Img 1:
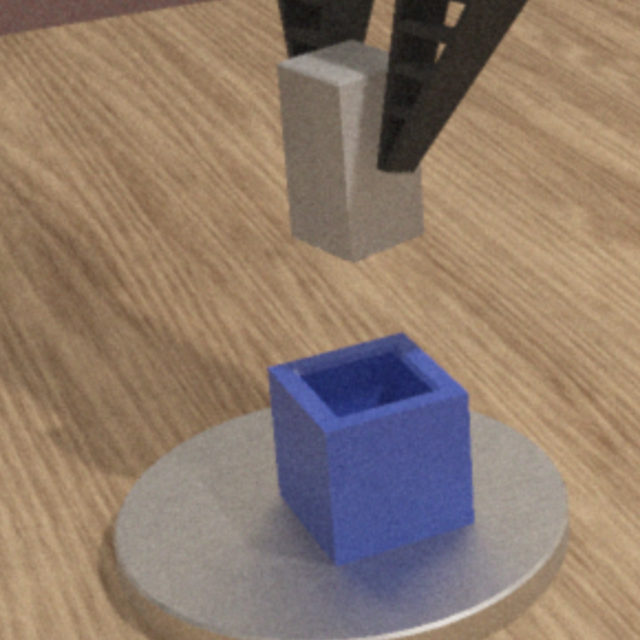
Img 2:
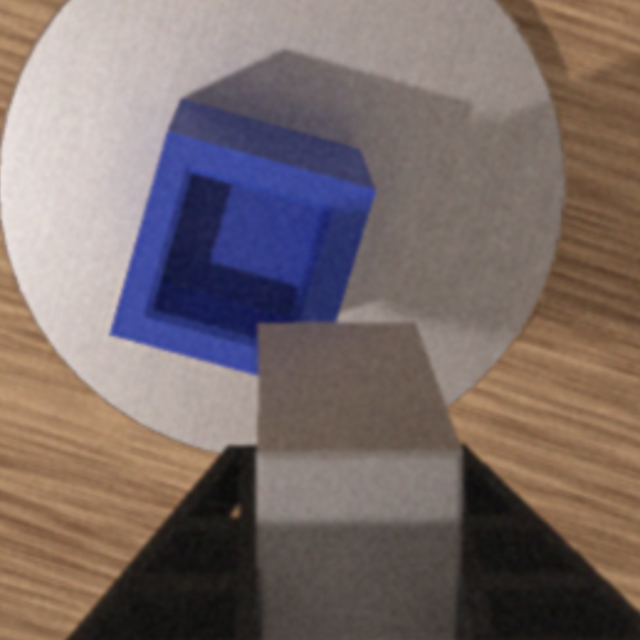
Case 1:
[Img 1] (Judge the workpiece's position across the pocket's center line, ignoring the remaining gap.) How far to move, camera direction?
16 mm toward the camera.

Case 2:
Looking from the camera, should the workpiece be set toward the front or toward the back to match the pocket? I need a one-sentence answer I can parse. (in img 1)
It should be set toward the front.

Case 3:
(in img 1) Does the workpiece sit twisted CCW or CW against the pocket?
It sits twisted 16° CCW.

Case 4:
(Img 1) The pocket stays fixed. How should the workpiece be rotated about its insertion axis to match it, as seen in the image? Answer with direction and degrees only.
clockwise 16 degrees
